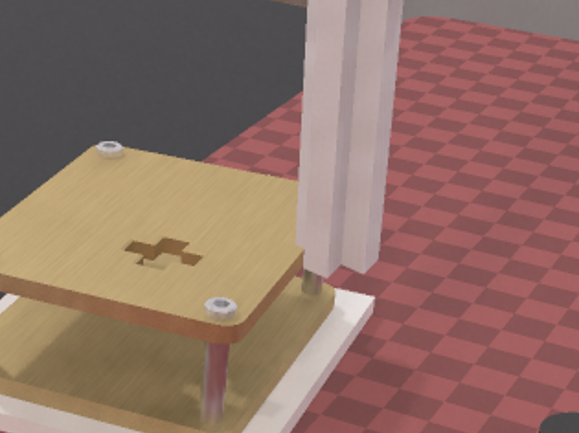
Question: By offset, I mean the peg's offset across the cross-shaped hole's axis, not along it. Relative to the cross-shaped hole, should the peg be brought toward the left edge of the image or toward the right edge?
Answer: It should be brought toward the left edge.
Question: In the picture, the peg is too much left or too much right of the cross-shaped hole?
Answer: Too much right
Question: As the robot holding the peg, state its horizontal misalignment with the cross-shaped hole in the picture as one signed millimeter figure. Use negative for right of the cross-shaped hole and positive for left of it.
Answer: -35.2 mm
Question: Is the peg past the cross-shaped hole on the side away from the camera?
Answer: No
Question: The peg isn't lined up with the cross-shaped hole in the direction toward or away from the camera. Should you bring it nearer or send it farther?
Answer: Farther
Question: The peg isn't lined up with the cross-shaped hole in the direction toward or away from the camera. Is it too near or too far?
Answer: Too near
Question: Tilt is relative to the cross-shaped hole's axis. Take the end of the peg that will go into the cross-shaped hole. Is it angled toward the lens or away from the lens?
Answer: Away from the lens
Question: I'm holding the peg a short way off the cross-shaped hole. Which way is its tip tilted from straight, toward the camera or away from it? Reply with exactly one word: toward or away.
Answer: away
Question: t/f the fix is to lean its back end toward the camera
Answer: false
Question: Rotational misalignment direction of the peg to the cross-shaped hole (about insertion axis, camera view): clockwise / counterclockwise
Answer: clockwise
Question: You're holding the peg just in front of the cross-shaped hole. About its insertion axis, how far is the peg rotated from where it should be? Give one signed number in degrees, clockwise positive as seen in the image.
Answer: +14°
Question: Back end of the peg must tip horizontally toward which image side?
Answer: Right
